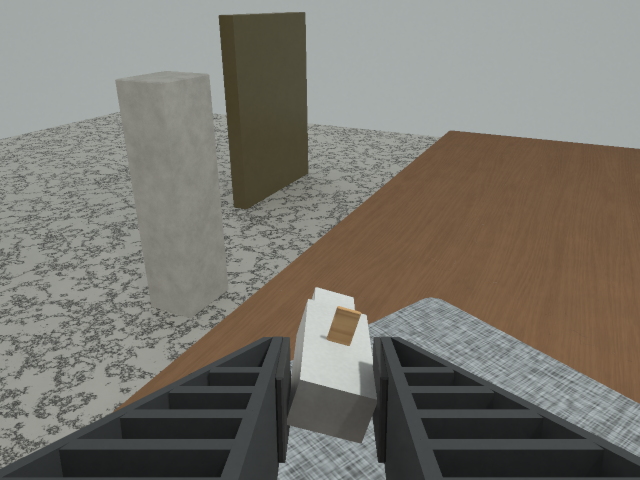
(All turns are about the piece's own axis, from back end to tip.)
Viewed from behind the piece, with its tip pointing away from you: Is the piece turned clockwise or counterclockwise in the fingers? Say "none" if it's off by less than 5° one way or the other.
Clockwise
